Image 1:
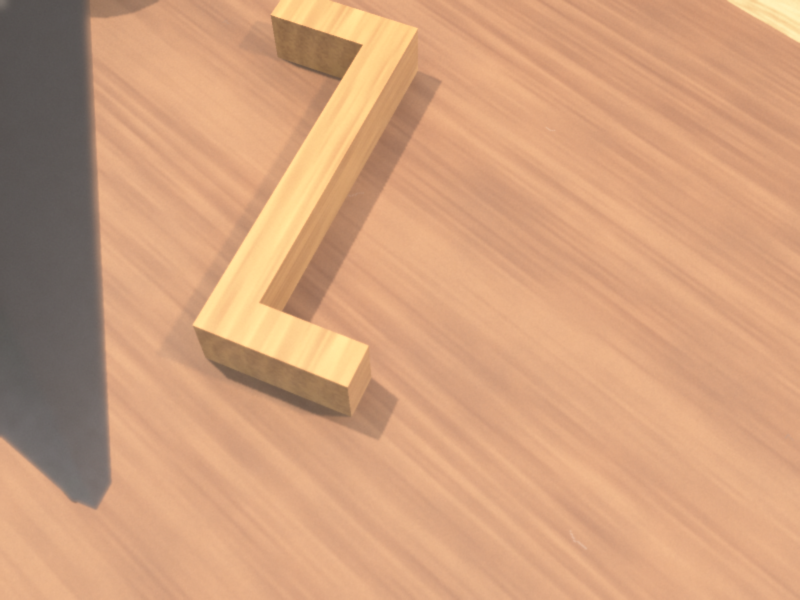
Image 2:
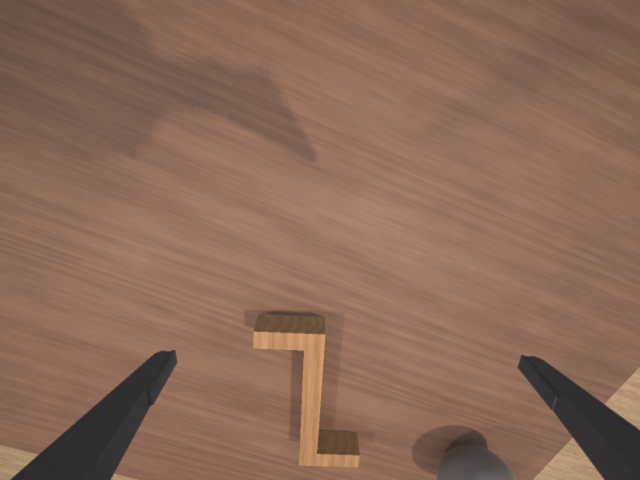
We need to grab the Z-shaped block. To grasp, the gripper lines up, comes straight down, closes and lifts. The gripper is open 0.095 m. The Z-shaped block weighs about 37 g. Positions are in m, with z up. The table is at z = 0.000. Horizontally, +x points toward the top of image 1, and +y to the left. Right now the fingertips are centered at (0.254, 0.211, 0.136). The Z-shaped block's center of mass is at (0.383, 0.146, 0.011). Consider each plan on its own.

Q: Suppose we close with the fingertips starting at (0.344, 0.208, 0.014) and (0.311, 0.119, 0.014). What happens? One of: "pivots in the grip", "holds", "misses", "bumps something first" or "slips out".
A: holds

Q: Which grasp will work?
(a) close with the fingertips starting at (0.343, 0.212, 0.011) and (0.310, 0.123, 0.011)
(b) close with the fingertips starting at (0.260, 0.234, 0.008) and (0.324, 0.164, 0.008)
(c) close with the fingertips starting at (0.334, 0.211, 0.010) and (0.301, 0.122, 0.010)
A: (a)

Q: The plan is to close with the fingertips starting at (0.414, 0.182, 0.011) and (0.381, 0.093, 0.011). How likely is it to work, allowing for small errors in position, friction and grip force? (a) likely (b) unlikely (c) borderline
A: a

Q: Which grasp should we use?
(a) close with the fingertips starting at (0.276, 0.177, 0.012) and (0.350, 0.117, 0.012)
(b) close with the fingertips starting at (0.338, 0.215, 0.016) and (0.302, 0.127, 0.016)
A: (a)

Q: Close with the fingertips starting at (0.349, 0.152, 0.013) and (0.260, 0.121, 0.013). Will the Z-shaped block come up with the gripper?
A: No

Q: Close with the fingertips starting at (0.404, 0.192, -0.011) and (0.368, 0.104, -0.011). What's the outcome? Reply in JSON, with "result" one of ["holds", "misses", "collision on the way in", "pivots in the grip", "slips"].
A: {"result": "collision on the way in"}
